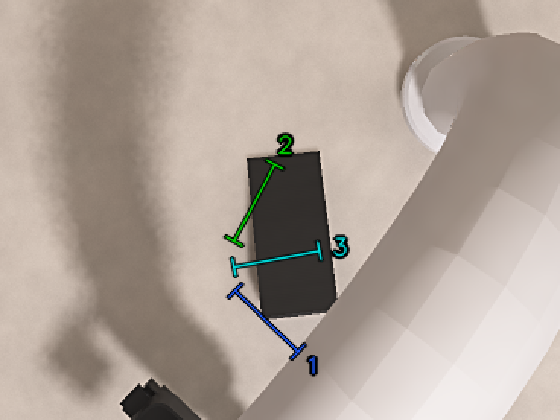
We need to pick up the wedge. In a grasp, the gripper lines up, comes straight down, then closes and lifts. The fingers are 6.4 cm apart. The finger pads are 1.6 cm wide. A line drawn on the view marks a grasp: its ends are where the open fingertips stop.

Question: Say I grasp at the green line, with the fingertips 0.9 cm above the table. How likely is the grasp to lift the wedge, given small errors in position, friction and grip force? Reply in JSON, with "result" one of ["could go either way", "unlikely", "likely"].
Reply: {"result": "unlikely"}
